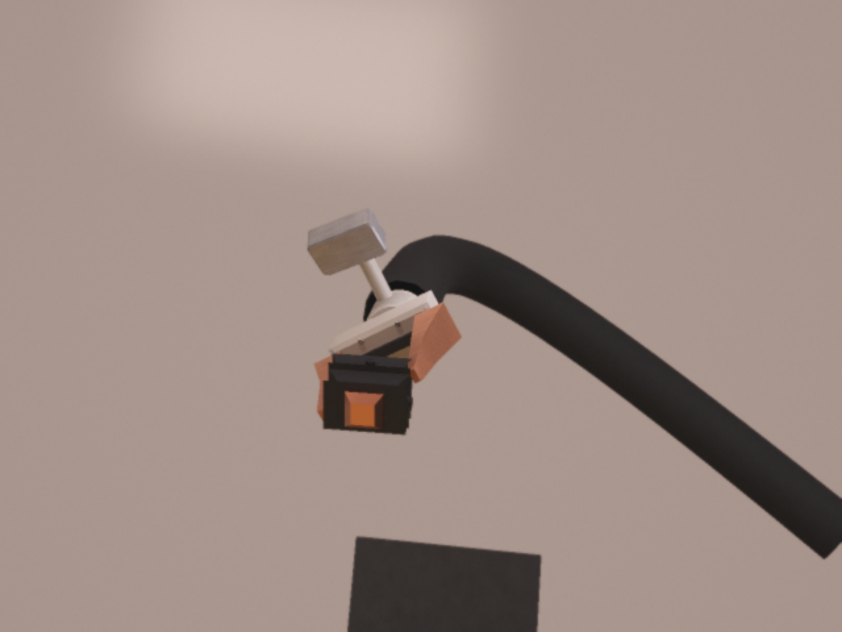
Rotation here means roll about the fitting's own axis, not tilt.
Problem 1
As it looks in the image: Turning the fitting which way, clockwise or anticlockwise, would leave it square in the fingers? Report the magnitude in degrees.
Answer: anticlockwise, 30°
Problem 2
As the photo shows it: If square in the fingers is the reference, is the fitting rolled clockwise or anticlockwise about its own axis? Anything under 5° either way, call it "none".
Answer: clockwise
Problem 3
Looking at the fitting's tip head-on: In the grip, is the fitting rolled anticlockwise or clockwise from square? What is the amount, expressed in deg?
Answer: clockwise, 30°
